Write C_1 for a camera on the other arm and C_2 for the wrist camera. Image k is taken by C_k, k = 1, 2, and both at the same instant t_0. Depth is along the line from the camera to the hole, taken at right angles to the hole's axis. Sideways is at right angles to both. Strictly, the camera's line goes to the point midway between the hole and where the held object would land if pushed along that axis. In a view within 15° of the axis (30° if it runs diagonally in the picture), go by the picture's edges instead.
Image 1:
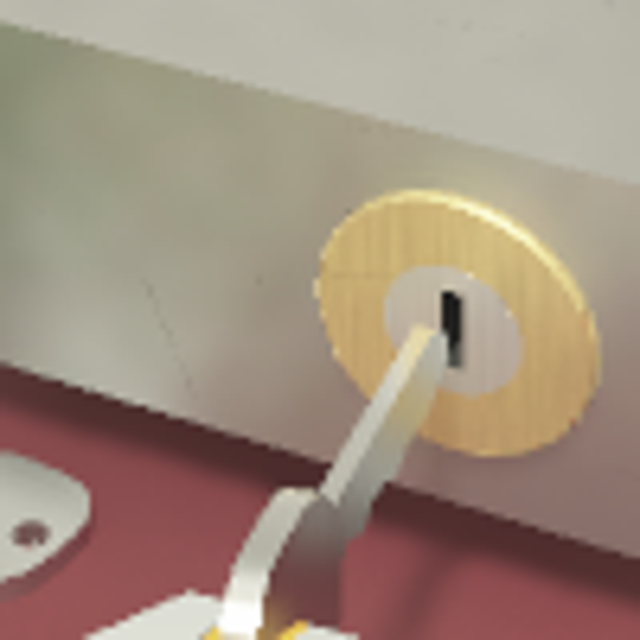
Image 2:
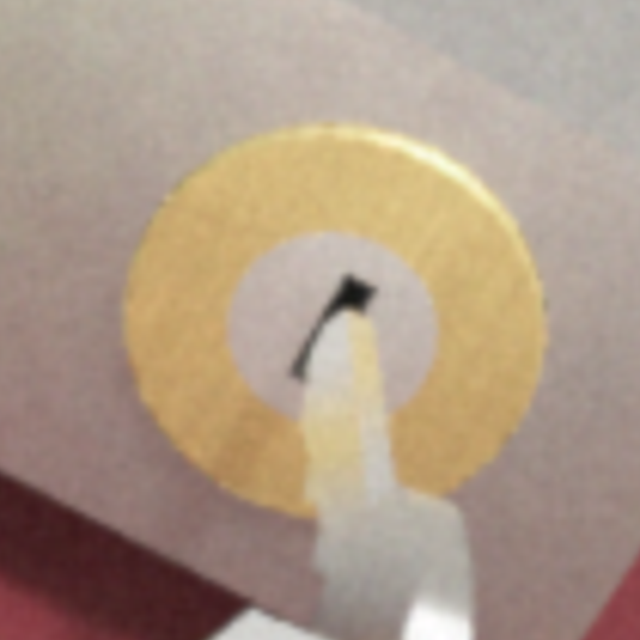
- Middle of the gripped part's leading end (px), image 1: [438, 345]
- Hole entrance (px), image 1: [452, 330]
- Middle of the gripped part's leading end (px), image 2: [330, 345]
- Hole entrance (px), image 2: [332, 331]
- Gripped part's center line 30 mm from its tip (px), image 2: [356, 587]
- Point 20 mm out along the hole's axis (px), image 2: [304, 459]
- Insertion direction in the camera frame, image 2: [0.10, -0.34, 0.94]
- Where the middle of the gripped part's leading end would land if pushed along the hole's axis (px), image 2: [334, 328]
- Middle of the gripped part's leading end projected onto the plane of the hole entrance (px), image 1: [452, 328]
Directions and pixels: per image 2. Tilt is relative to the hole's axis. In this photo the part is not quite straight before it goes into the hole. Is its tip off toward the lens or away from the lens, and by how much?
Toward the lens, 2°
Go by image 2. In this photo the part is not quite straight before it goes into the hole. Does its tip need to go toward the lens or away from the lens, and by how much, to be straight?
Away from the lens, 2°
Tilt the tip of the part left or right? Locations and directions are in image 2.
Right
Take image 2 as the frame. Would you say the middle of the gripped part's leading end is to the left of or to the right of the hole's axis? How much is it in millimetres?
Right, 0.1 mm
